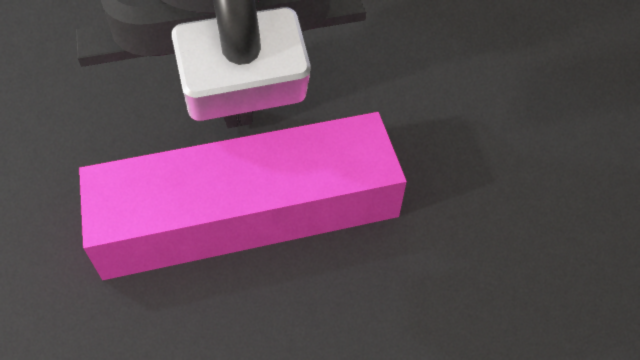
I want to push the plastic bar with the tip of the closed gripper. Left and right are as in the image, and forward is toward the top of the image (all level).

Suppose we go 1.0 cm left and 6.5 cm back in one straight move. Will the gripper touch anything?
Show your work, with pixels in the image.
Path of the gripper's tip: [236, 112] to [205, 214]
Height above the table: 0.8 cm to 0.8 cm
After 2.8 cm, a finger hits the plastic bar at [228, 139].
Answer: Yes.
